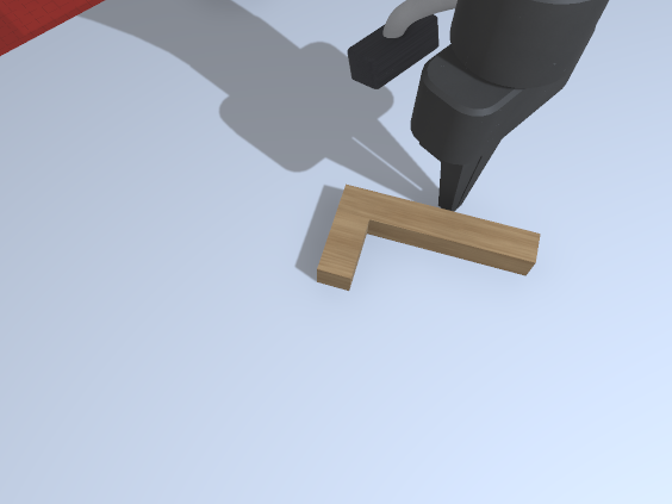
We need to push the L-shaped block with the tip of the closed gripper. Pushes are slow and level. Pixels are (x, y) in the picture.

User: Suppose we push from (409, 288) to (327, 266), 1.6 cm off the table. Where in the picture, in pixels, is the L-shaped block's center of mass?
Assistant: (411, 234)

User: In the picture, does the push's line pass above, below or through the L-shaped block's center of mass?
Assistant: Below it

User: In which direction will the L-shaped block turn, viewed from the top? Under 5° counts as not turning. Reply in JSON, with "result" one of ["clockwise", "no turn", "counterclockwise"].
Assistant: {"result": "clockwise"}
